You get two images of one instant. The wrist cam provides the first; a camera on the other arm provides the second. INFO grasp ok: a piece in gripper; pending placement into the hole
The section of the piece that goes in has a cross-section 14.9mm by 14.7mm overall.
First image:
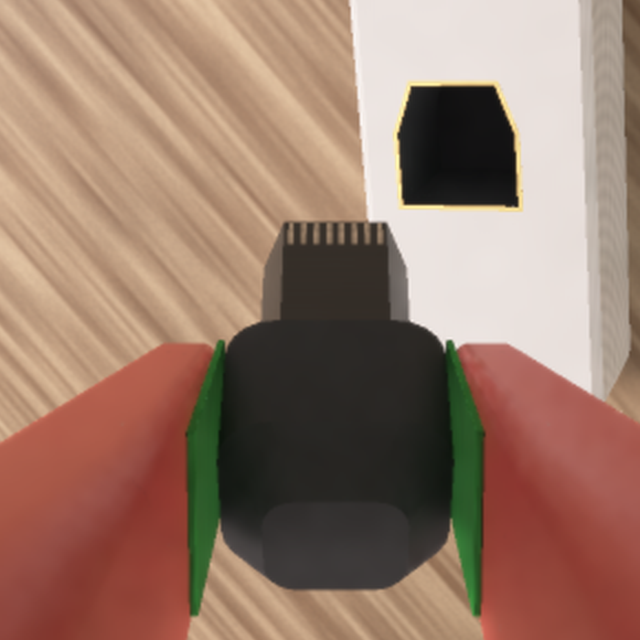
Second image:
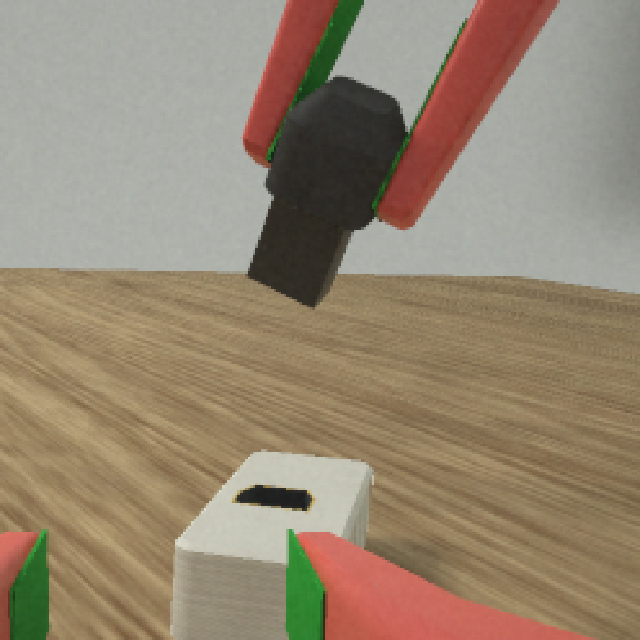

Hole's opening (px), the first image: x=456, y=146
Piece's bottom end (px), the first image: x=335, y=278
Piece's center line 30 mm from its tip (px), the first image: x=335, y=485
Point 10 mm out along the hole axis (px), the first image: x=433, y=167
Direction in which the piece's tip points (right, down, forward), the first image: [0.00, -0.66, 0.75]
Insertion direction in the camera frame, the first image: [0.34, -0.37, 0.86]
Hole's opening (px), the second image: x=276, y=497
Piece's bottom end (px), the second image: x=293, y=279
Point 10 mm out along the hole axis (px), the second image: x=280, y=451
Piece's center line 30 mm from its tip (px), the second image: x=346, y=134
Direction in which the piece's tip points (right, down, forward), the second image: [-0.25, 0.71, 0.66]
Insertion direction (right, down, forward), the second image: [-0.05, 0.95, 0.32]
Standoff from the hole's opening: 45.1 mm
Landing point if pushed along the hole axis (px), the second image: x=274, y=499
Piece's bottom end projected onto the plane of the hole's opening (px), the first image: x=457, y=161
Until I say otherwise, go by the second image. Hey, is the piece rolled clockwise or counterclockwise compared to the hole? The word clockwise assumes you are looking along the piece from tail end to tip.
Clockwise
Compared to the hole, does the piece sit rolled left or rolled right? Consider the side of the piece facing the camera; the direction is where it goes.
Left
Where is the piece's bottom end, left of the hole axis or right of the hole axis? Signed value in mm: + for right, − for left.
-0.2
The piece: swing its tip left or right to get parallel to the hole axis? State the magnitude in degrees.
Right, 14°
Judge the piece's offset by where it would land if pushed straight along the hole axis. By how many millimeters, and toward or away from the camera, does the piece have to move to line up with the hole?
2.0 mm away from the camera.
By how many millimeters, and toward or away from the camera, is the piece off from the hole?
2.0 mm toward the camera.
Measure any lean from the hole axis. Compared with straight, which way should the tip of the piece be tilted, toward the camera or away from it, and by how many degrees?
Toward the camera, 23°
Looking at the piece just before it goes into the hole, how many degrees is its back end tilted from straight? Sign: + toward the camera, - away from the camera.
+23°
